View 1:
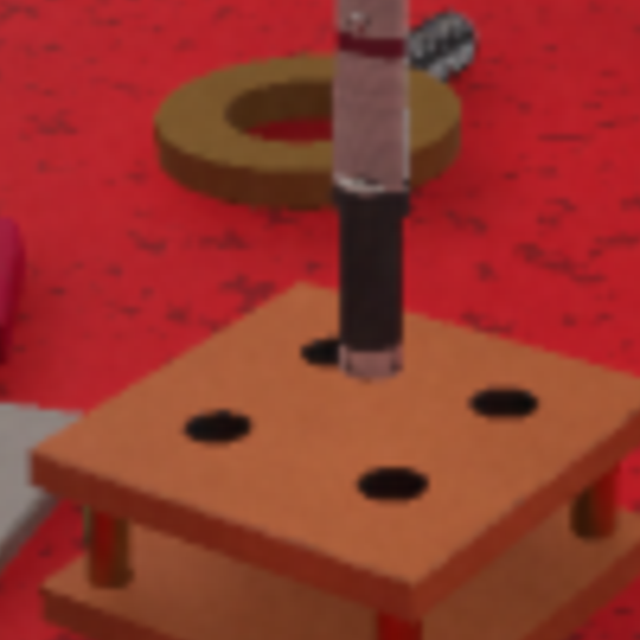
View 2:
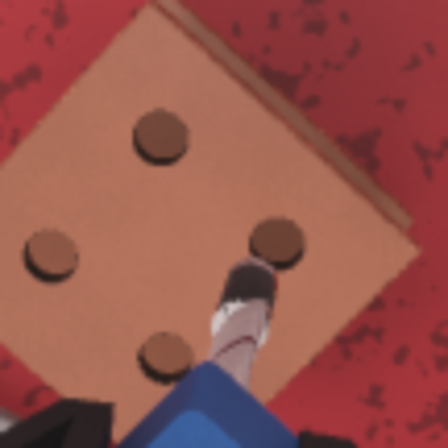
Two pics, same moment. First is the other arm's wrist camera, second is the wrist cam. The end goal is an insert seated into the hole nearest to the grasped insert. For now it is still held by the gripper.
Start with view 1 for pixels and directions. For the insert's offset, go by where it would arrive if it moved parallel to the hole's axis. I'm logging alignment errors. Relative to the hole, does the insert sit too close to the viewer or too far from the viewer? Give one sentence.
It sits too far from the viewer.

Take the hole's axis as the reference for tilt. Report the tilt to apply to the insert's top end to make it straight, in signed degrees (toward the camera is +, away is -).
+2.3°

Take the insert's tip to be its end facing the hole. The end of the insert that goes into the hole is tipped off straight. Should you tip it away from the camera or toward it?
away

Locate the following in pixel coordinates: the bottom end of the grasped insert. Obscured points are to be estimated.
(371, 368)

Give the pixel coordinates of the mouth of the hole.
(392, 484)

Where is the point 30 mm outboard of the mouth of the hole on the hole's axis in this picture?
(391, 206)

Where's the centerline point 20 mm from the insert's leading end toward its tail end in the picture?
(370, 176)

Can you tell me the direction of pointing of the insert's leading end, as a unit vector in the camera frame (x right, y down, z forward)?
[0.05, 0.85, 0.52]

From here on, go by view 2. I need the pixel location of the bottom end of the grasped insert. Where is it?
(252, 281)

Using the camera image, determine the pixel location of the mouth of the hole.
(277, 244)

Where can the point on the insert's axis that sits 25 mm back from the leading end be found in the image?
(235, 342)

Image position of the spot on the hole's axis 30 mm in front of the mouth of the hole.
(272, 312)

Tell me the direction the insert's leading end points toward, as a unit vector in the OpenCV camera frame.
[0.10, -0.32, 0.94]

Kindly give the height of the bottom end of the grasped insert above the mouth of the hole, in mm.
12

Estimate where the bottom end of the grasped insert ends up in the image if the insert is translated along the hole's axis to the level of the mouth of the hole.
(255, 256)

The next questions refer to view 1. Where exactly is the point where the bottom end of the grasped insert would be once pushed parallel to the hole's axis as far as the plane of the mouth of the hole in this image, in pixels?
(372, 471)

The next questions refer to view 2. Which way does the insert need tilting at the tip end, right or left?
Left
